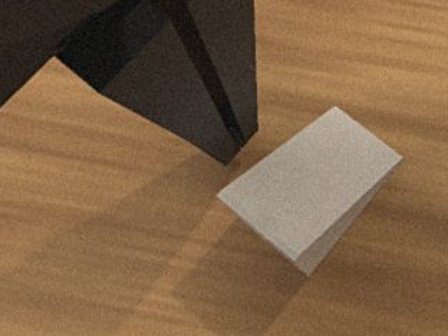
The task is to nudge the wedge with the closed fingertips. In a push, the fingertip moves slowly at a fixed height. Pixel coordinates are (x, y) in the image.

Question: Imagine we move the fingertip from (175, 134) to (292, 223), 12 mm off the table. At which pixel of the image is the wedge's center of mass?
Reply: (304, 197)

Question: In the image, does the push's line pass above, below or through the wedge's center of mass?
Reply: Below it

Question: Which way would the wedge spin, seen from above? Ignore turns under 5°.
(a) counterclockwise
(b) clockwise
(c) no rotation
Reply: a
